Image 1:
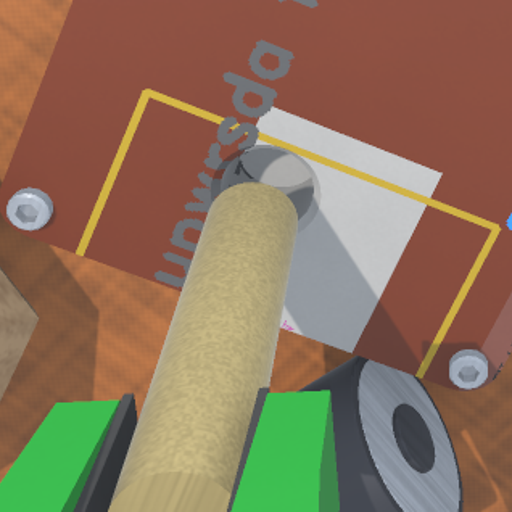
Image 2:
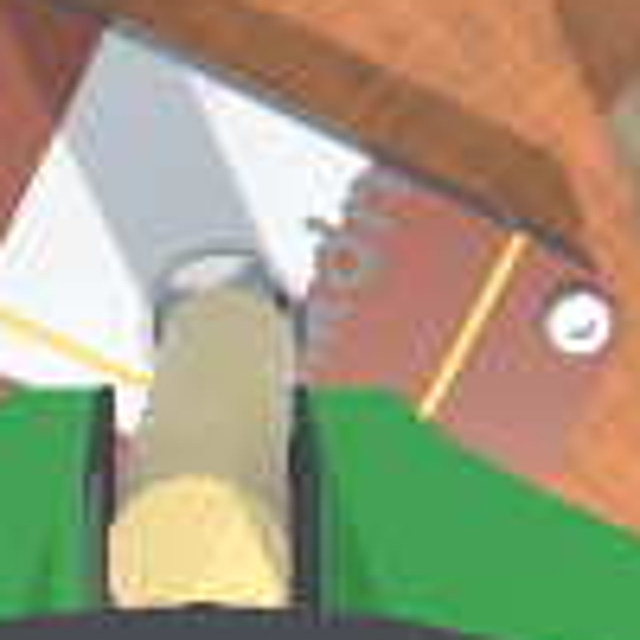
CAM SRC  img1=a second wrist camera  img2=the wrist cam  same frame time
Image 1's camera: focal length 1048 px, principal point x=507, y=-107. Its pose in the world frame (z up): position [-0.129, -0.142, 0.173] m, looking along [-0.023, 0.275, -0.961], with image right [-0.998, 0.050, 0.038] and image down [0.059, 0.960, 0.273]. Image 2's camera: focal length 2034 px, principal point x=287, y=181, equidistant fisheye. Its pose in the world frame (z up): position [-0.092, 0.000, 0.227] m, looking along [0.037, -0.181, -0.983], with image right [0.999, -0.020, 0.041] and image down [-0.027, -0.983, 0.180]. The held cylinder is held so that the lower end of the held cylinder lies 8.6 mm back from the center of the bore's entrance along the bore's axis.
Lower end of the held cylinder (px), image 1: x=252, y=222
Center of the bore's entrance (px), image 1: x=265, y=193
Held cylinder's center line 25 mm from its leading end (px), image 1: x=225, y=330
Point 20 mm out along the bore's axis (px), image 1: x=240, y=271
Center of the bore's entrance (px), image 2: x=223, y=327
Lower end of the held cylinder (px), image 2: x=228, y=352
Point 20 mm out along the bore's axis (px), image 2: x=225, y=380
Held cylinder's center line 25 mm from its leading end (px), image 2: x=216, y=432
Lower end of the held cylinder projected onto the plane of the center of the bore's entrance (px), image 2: x=227, y=331
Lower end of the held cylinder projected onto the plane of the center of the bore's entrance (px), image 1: x=263, y=191

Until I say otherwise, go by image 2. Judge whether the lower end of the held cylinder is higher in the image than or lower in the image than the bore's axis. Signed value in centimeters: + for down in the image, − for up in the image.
0.0

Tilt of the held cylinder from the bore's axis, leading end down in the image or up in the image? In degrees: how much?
Up, 1°

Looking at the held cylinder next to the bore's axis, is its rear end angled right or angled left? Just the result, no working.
Left

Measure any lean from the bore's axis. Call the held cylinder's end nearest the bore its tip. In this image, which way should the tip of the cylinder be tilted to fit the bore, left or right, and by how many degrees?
Left, 3 degrees

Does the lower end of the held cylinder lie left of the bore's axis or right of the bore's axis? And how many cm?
0.0 cm
